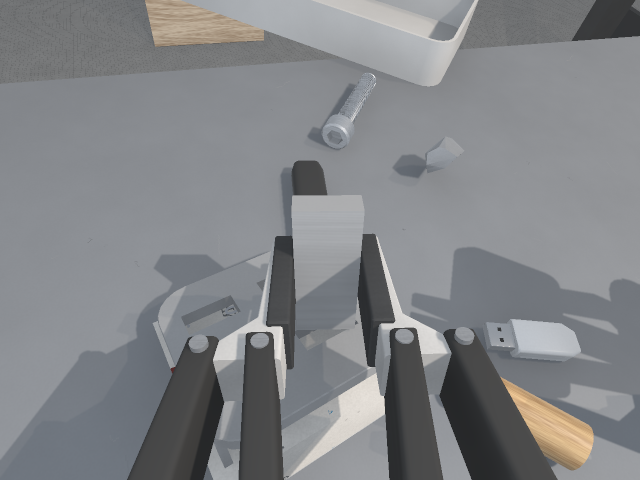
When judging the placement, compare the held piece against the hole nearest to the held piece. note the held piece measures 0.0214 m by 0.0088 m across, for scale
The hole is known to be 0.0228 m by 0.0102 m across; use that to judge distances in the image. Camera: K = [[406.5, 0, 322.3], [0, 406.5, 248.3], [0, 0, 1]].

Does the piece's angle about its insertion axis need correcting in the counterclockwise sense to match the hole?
Yes.

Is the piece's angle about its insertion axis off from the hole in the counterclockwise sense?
No.

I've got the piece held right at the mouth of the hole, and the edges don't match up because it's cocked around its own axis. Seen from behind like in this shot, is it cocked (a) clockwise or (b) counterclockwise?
a

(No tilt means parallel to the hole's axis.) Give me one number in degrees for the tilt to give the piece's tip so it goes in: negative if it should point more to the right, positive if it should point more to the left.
-2°

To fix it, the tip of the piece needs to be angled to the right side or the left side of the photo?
It needs to be angled to the right side.

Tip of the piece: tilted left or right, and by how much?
Left by 2°

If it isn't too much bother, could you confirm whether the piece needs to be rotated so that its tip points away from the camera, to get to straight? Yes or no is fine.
Yes

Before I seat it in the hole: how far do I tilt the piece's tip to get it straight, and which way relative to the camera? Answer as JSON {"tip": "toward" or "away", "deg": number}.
{"tip": "away", "deg": 2}

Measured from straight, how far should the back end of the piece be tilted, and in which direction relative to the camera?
2°, toward the camera

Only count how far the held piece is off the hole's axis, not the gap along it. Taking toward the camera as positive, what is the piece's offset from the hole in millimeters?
-1.7 mm
